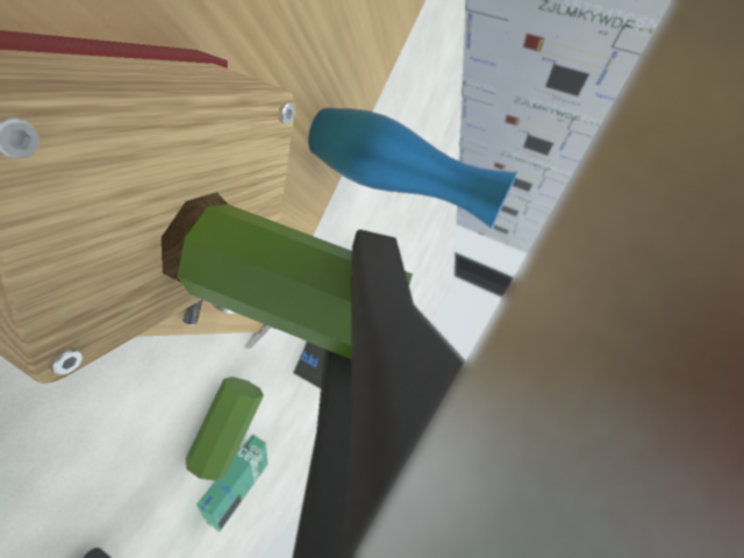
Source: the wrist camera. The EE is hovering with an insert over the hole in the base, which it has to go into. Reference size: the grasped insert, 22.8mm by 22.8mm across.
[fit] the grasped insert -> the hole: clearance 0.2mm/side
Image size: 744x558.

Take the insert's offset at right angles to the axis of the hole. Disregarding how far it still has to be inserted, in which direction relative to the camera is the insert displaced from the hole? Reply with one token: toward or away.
away
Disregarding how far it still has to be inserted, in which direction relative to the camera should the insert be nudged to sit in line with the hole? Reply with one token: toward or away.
toward
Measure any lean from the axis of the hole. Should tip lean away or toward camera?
away
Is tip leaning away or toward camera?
toward
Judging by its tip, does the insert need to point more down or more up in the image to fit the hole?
up
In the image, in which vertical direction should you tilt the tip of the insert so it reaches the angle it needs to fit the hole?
Up
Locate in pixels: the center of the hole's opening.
[201, 239]
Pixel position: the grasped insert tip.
[209, 248]
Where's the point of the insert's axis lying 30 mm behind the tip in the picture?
[319, 291]
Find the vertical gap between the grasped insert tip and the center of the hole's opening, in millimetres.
2.4 mm
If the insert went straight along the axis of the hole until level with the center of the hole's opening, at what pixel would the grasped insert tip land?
[201, 244]
